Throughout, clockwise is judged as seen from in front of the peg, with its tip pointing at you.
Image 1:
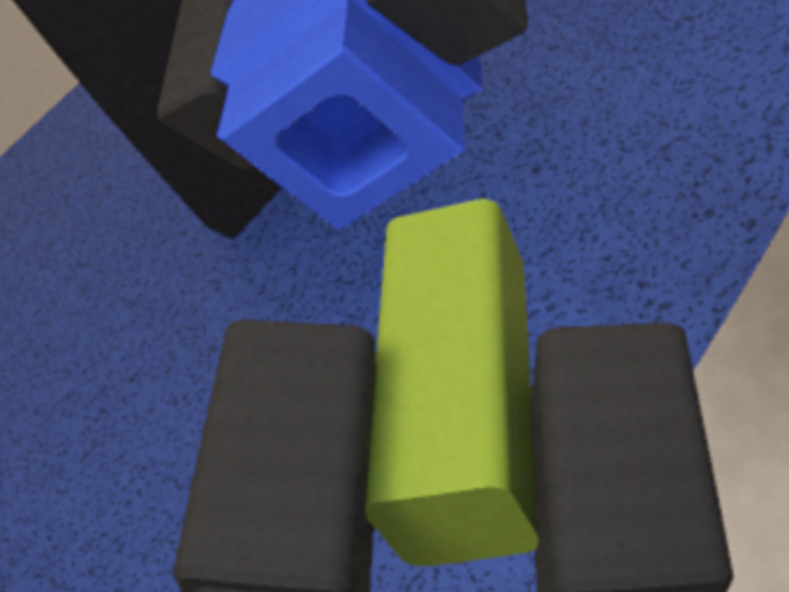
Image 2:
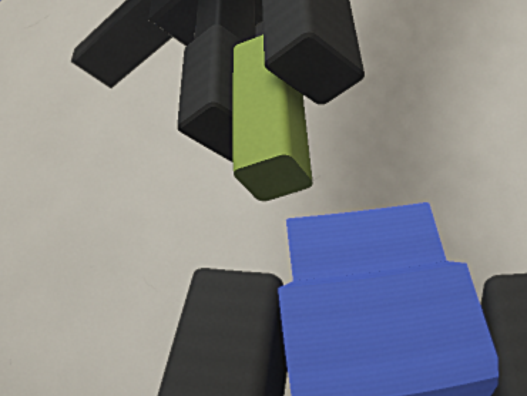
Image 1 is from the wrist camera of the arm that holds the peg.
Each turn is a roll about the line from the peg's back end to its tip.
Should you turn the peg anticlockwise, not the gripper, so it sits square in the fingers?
yes
